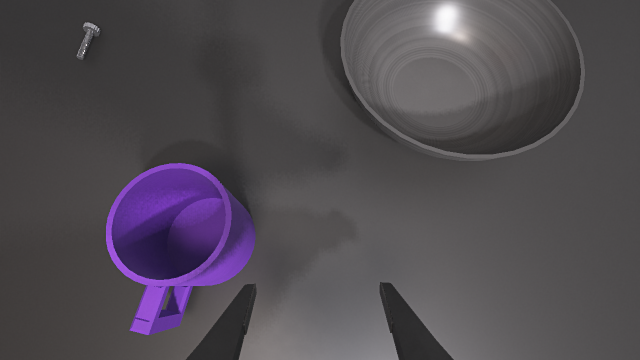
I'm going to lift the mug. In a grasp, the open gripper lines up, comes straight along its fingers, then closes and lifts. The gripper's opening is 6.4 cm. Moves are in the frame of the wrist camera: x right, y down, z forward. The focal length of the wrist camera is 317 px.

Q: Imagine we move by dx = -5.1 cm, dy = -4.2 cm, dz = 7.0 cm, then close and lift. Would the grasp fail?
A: No

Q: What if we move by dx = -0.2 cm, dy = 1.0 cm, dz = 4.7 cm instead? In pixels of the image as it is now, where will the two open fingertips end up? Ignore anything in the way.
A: (267, 279) and (363, 277)

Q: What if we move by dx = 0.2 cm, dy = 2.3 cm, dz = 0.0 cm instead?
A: (260, 331) and (383, 330)

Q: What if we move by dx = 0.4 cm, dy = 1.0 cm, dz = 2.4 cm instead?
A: (270, 291) and (378, 290)

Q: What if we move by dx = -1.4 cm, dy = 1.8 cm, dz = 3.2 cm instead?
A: (244, 299) and (347, 298)
